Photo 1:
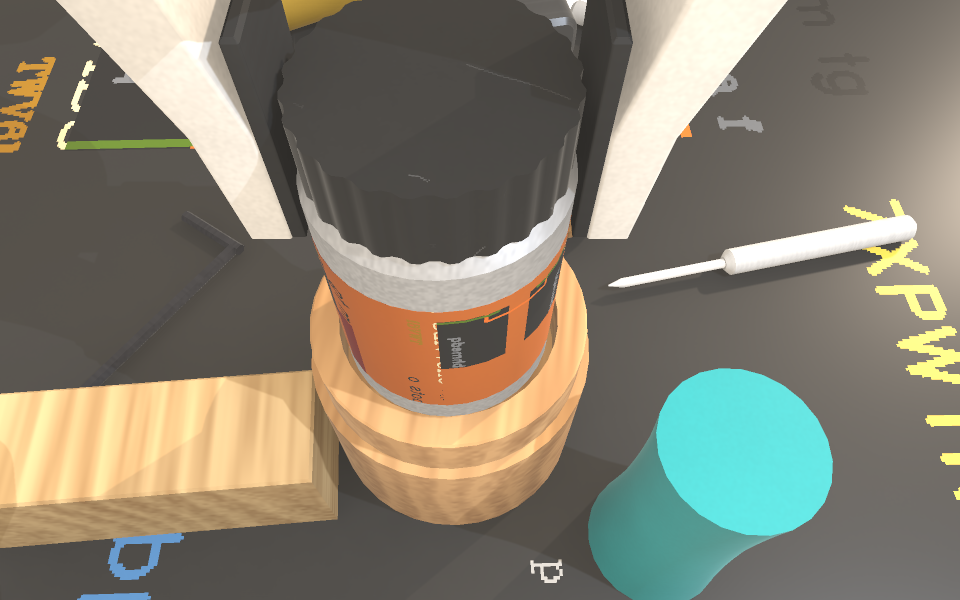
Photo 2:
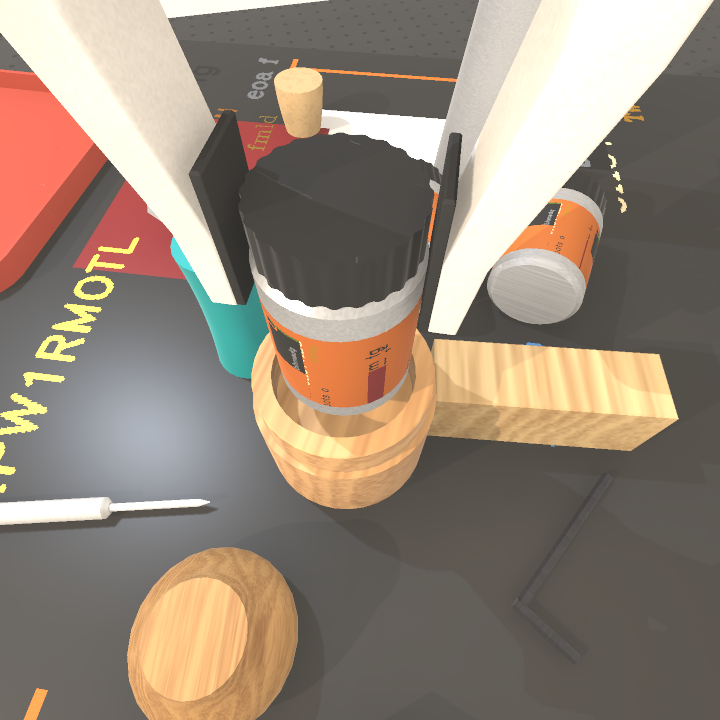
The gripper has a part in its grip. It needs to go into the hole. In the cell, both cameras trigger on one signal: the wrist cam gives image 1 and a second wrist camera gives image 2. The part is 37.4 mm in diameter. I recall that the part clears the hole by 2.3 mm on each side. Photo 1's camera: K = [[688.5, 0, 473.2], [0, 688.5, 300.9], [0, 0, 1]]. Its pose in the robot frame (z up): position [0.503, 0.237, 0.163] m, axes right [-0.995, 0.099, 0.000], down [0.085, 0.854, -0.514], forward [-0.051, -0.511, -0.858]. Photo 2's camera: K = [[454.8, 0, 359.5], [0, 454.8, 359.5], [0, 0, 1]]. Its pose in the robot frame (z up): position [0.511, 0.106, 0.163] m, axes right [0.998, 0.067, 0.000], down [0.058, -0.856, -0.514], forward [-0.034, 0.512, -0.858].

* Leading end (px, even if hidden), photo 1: (448, 327)
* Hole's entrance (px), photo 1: (448, 313)
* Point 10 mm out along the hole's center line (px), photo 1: (446, 285)
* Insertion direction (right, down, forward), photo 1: [0.00, 0.51, 0.86]
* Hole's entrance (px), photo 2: (343, 369)
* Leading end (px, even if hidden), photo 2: (345, 359)
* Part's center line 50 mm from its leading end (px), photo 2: (338, 231)
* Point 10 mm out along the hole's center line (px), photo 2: (342, 351)
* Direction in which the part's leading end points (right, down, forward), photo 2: [0.00, 0.51, 0.86]
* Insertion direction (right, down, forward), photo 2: [0.00, 0.51, 0.86]
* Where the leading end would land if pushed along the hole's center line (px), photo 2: (345, 360)
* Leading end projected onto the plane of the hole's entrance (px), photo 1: (448, 327)

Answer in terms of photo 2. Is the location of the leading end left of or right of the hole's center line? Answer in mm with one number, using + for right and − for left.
0.7

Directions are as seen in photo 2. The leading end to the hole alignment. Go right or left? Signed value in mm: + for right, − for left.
-0.7

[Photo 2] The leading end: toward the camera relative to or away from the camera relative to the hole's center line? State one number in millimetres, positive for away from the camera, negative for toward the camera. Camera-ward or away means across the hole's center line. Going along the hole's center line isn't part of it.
3.1

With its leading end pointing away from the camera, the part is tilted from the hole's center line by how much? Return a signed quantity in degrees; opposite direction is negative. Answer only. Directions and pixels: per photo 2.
0
